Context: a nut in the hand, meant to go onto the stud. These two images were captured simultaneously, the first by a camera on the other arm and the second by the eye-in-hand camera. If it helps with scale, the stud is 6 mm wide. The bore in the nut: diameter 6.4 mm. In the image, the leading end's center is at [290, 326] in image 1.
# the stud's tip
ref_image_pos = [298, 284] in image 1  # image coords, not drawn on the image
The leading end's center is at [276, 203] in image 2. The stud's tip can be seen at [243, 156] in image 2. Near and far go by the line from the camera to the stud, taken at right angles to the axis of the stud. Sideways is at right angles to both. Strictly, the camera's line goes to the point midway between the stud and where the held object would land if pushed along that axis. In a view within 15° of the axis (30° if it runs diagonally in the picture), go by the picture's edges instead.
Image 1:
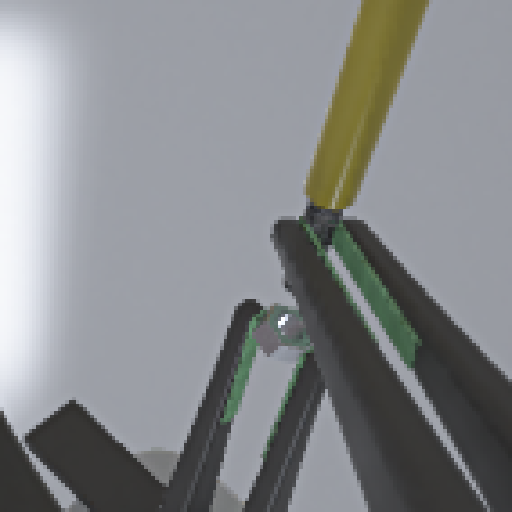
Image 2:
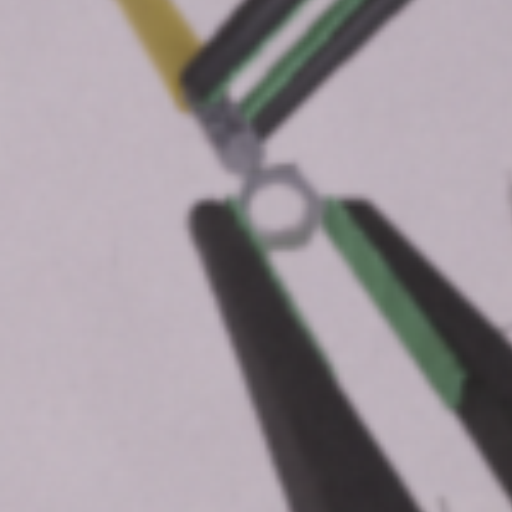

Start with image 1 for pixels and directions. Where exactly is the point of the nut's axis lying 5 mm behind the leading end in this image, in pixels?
[276, 339]

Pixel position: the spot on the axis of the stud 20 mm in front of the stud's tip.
[276, 348]

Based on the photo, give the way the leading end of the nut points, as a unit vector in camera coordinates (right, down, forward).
[0.37, -0.58, -0.73]

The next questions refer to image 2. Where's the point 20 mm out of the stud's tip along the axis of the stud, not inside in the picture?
[287, 224]

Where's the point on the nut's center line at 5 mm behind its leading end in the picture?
[277, 211]

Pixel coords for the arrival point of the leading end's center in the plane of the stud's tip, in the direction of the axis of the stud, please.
[249, 162]

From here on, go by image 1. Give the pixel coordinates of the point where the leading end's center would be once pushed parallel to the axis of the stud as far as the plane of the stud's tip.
[305, 285]

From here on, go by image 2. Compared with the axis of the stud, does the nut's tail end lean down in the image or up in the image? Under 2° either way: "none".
up
